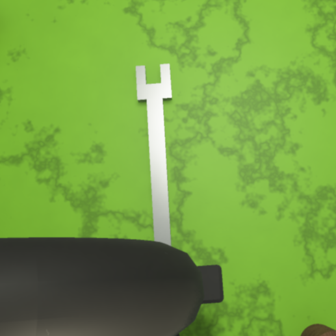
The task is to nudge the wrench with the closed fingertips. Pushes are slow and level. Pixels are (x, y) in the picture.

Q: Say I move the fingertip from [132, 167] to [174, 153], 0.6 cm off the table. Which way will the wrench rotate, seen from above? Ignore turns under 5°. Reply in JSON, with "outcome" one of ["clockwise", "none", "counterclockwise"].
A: {"outcome": "counterclockwise"}
